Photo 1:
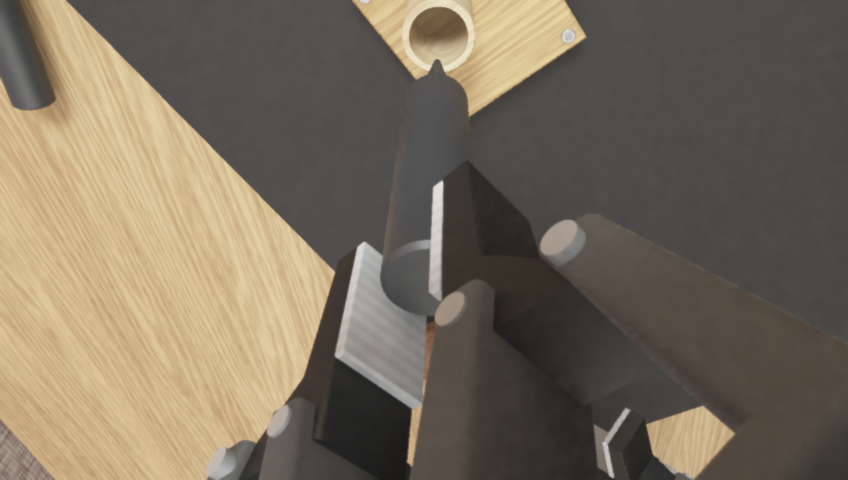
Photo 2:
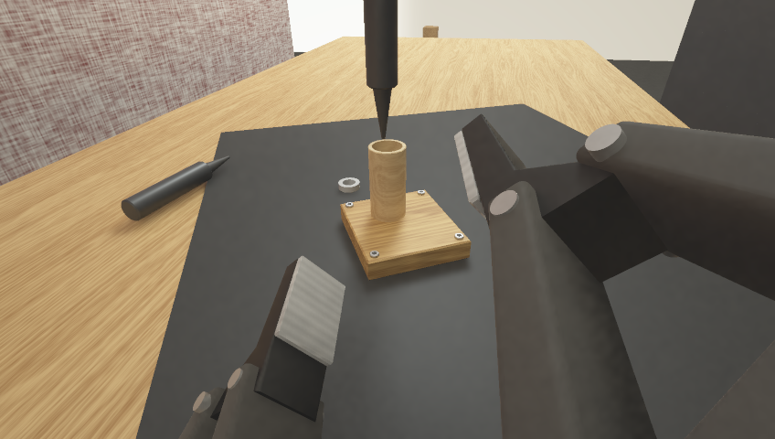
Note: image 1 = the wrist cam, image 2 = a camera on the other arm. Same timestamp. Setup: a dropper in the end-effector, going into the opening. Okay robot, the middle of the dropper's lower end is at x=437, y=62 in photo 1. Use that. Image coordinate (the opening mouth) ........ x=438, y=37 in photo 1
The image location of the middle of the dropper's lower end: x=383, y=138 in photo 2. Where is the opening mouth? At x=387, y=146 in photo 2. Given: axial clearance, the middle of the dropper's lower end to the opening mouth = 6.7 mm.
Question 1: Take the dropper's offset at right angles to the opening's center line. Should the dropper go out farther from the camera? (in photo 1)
No

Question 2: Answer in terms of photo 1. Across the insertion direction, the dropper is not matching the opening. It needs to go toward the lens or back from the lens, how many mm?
Toward the lens, 5.6 mm.

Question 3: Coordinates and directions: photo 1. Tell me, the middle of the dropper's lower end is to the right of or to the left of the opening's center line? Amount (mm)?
Left, 0.2 mm

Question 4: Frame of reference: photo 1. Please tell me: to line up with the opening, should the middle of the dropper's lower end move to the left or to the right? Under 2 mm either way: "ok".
ok

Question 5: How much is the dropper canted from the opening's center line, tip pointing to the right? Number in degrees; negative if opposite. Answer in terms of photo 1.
0
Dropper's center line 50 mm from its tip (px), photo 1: x=434, y=136
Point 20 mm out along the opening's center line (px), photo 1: x=437, y=60
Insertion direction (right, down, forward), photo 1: [0.03, -0.61, 0.79]
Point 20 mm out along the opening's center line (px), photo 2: x=386, y=113
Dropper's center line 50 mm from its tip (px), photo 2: x=381, y=48
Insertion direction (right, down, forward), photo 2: [0.01, 0.85, 0.53]
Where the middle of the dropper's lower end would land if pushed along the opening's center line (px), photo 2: x=383, y=149
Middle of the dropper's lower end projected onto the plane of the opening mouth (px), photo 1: x=437, y=54
